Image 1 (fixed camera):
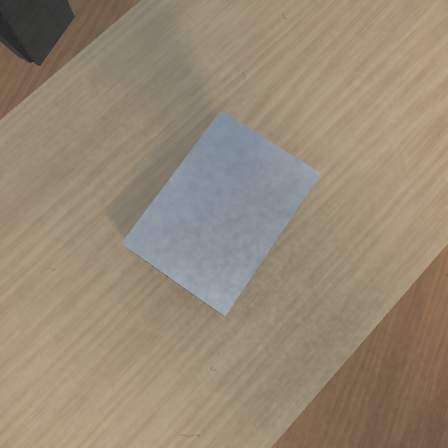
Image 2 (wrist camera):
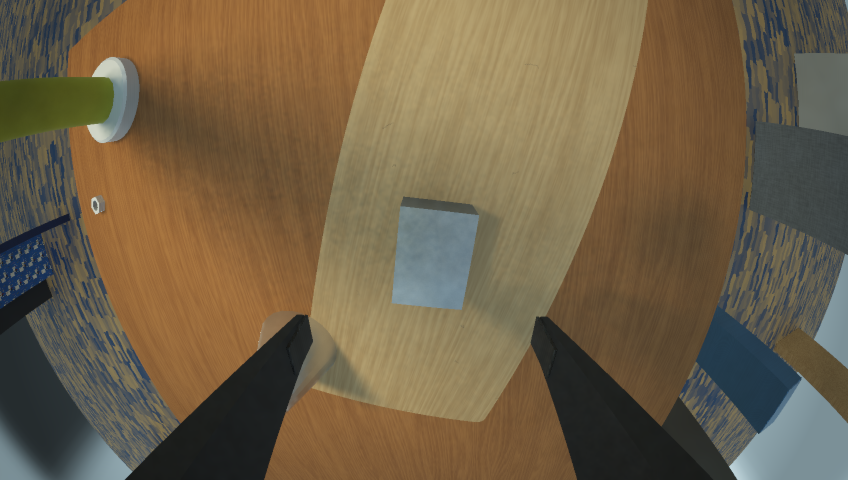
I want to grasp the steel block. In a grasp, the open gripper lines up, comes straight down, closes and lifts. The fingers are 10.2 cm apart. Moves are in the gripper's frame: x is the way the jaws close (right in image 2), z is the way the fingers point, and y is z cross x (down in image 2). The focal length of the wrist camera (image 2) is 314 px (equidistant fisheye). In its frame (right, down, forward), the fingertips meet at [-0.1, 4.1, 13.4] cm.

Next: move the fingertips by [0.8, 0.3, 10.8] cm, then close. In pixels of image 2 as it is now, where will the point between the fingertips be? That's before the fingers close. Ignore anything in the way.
[432, 250]

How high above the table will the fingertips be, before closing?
0.9 cm

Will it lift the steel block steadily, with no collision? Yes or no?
Yes

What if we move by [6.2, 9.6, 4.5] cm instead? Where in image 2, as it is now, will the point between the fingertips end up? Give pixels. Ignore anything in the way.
[504, 396]

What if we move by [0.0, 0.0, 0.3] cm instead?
[421, 328]

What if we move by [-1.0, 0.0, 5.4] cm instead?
[406, 278]

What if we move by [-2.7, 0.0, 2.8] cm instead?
[370, 300]

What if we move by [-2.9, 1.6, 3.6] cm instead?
[370, 317]

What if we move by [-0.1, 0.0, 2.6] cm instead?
[420, 302]

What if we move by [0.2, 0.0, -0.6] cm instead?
[427, 341]
